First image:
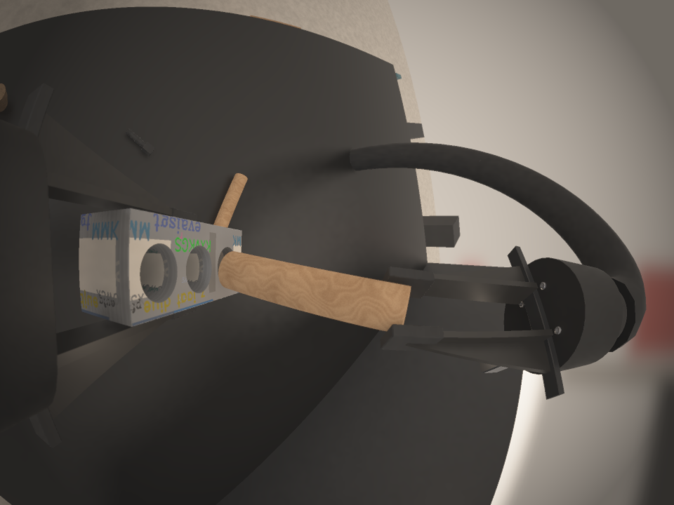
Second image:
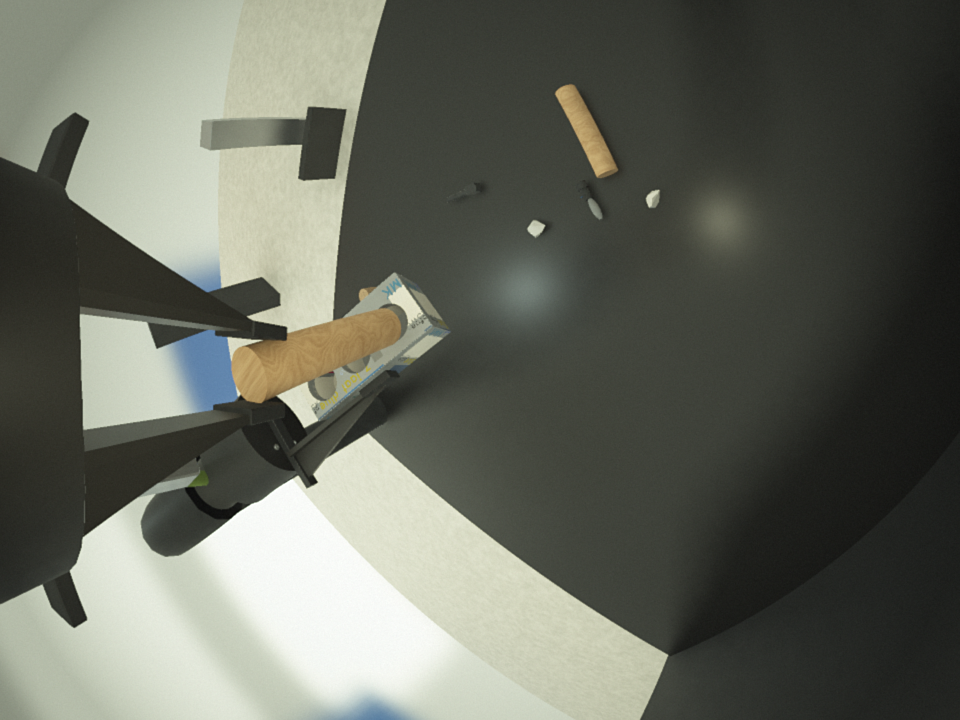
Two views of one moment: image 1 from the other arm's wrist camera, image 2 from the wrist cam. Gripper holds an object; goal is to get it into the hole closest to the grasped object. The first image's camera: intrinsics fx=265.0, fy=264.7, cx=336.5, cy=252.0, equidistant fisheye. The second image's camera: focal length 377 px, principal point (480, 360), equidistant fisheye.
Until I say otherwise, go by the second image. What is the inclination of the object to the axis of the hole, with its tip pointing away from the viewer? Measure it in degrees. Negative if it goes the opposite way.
-3
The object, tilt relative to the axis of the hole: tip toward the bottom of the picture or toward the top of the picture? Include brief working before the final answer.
Tip at (384, 327)
50 mm back along its center line: (336, 343)
If it were straight, that would be at (344, 319)
The difference has a component of 25.7 px toward the bottom of the picture
At about 1.85 px/mm, that's 25.7 / 1.85 = 13.9 mm
Its tail end leans asin(13.9 / 50) = 16° that way, so its tip points toward the top of the picture
=> Up
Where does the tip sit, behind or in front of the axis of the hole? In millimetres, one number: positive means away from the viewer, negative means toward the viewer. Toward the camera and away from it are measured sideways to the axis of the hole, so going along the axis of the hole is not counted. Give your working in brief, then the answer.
The second image: tip at (384, 327), hole at (389, 323)
The first image: tip at (231, 270), hole at (227, 266)
Let g be the gap along the axis, d the offset away from the second image's camera, and s the offset downward in the second image
s ≈ 3.4 mm
In the second image it looks 2.5 mm out along the axis: 0.44 g + 0.9 d - 0.01 s = 2.5
In the first image it looks 3.0 mm out along the axis: 0.88 g - 0.33 d - 0.34 s = 3.0
Solving: g = 4.9 mm, d = 0.4 mm
=> 0.4
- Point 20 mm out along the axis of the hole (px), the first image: (253, 267)
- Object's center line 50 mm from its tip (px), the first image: (296, 286)
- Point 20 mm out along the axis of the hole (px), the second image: (375, 319)
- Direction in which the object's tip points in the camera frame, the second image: [0.31, -0.25, 0.92]
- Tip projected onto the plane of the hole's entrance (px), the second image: (387, 328)
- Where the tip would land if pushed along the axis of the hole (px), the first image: (225, 269)
